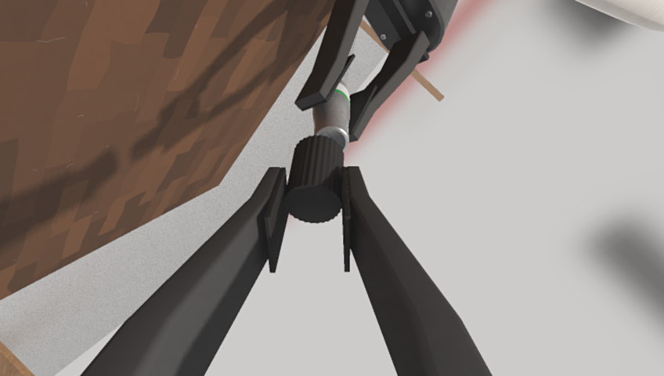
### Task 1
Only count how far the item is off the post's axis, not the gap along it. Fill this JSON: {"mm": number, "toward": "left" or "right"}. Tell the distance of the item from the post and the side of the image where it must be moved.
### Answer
{"mm": 5.8, "toward": "right"}

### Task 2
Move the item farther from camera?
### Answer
Yes

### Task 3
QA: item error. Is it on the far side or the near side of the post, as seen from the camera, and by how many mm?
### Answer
Near side, 3.7 mm

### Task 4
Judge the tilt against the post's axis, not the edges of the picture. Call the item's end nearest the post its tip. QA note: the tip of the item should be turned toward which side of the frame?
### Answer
Left

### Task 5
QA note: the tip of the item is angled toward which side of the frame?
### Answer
Right

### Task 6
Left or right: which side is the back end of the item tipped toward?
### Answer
Left

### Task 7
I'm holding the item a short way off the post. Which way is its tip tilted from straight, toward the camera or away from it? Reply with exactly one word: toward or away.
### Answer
toward

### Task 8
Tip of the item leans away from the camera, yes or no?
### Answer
No
